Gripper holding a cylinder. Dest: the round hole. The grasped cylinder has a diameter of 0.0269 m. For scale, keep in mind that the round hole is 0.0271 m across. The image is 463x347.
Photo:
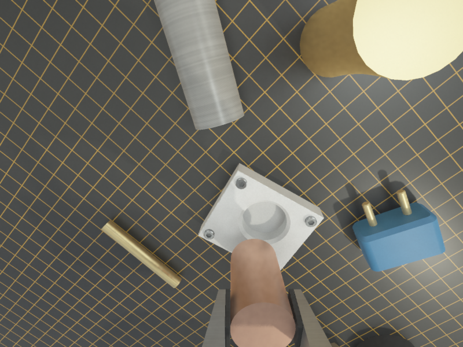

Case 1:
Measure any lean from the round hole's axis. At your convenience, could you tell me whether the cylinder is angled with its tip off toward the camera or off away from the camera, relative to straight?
Away
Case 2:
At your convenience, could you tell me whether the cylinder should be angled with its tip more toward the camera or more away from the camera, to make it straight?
Toward
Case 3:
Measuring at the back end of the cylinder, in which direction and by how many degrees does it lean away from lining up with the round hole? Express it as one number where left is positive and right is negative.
-6°
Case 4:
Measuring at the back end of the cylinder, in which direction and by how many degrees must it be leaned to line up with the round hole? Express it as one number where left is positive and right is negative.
+6°
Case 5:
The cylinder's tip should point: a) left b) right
b
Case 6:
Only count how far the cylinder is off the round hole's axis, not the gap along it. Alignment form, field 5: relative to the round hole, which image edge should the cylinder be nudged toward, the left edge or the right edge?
Right edge
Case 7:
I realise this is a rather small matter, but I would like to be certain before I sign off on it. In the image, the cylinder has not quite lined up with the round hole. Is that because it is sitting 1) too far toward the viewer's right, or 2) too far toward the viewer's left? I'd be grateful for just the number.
2
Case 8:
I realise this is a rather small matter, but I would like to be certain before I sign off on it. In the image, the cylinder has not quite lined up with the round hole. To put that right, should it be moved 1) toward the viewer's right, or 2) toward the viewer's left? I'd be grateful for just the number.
1
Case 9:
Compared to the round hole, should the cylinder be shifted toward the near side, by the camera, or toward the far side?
Toward the near side, 17.7 mm.
